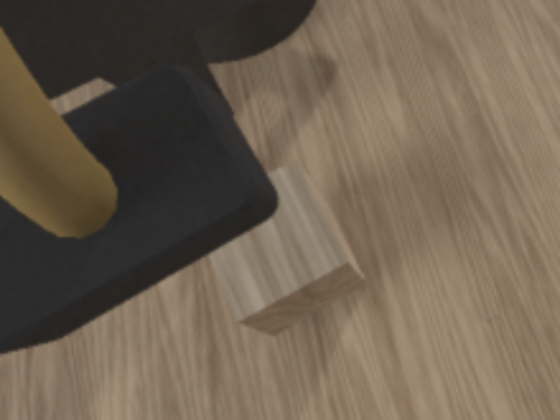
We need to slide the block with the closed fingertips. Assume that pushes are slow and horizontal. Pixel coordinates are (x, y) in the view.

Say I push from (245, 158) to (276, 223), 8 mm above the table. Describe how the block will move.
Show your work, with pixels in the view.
In the view, it goes mostly down.
The center of mass is at (284, 250). Projected to the push's height, it's at (292, 257).
The push's line passes through the center of mass.
Pushing down, through the center of mass, slides it with almost no turn.
Answer: It slides along with almost no turn.
